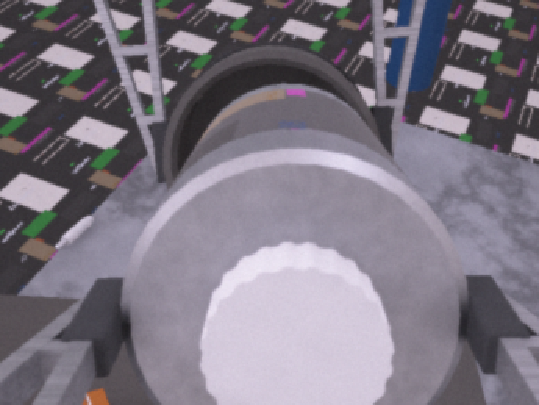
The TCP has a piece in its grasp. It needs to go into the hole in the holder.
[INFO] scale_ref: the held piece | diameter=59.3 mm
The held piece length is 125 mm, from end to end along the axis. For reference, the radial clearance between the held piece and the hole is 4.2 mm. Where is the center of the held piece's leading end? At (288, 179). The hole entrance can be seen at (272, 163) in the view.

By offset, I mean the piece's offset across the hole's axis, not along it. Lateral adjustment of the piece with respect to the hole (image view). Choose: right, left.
Left
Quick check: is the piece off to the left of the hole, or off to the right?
It's off to the right.
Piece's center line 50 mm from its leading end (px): (290, 222)
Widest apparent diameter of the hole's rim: 192 px
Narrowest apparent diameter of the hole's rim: 189 px
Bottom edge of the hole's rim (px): (273, 254)
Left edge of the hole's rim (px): (176, 164)
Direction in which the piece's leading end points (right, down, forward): [-0.01, -0.32, 0.95]
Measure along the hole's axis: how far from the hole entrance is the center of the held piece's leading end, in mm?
Unclear when looking along the axis: about 17 to 43 mm. A look from the side would settle it.
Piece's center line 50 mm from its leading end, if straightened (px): (290, 222)
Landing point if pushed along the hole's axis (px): (287, 162)
